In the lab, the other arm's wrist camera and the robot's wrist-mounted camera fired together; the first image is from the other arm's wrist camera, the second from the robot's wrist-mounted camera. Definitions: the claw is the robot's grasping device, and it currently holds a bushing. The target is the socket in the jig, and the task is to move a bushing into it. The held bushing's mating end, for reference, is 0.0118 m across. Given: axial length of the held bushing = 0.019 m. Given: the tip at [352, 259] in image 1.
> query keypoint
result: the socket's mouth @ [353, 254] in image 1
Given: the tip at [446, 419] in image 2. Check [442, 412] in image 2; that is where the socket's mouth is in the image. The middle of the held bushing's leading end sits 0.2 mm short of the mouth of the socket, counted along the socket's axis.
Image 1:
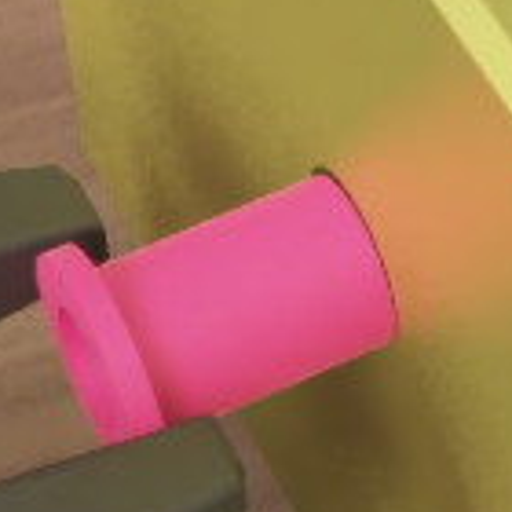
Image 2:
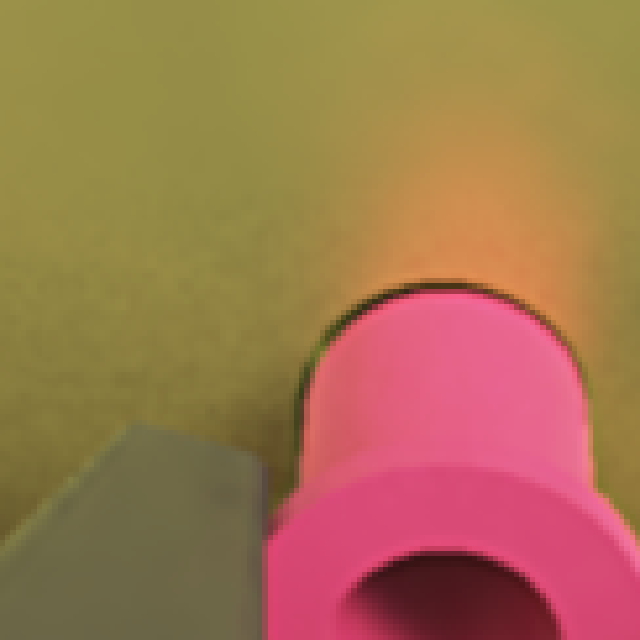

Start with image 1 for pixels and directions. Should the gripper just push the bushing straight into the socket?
Yes. It's lined up and straight, so guide it straight in.
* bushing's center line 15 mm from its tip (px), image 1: [142, 348]
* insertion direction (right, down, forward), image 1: [0.89, -0.39, 0.25]
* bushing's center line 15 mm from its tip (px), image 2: [444, 601]
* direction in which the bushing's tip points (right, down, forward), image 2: [0.00, -0.36, 0.93]
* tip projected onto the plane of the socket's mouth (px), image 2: [446, 417]
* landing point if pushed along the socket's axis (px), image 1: [354, 258]
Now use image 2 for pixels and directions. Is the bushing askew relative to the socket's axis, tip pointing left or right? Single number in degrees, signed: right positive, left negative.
0
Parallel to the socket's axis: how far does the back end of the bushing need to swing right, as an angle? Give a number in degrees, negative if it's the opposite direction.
0
